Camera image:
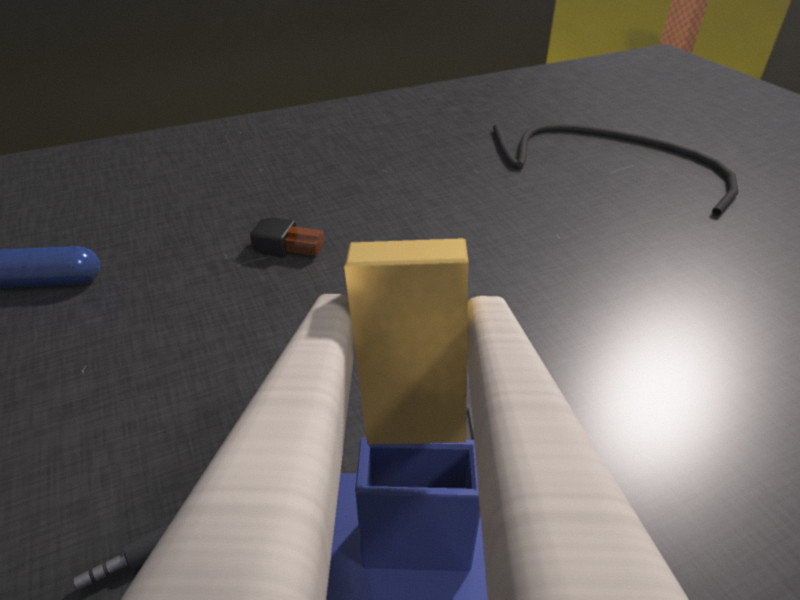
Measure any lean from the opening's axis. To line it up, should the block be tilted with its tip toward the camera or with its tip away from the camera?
Tilt it 5° with its tip away from the camera.
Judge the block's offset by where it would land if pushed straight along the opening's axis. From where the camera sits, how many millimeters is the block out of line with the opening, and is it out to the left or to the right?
1 mm, to the left
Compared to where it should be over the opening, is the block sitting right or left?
left
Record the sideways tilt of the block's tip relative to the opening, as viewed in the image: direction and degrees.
Right, 3°
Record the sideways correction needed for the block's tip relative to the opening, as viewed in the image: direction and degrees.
Left, 3°
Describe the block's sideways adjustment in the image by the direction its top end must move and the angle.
Right, 3°
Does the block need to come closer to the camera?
Yes.
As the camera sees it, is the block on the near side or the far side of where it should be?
the far side
